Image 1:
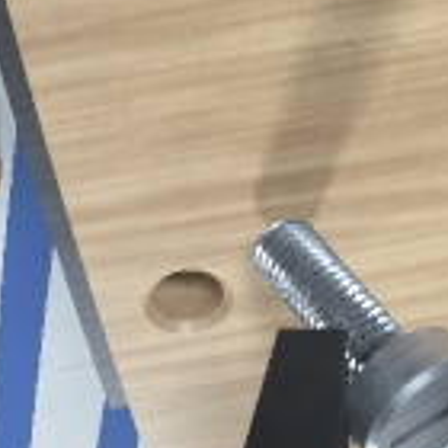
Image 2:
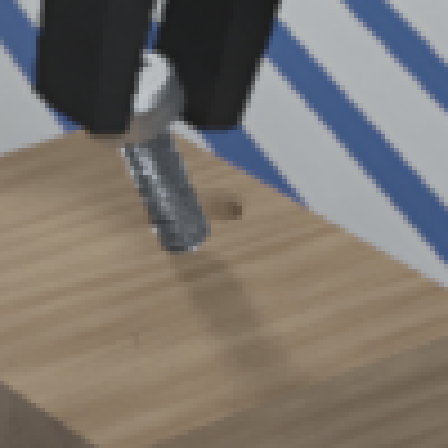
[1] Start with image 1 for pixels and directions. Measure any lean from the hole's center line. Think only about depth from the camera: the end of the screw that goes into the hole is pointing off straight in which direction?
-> Toward the camera

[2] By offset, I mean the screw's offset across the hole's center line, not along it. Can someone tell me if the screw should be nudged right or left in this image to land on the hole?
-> It should be nudged left.

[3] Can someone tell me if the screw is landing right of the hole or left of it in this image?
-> It's landing right of it.

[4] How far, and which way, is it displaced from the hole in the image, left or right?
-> 11.8 mm right

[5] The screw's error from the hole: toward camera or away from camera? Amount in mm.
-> Toward camera, 8.6 mm.

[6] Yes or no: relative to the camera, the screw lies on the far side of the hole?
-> No

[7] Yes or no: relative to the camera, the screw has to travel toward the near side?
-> No

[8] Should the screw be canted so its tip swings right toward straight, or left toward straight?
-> Right

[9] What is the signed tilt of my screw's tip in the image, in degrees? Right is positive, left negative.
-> -22°
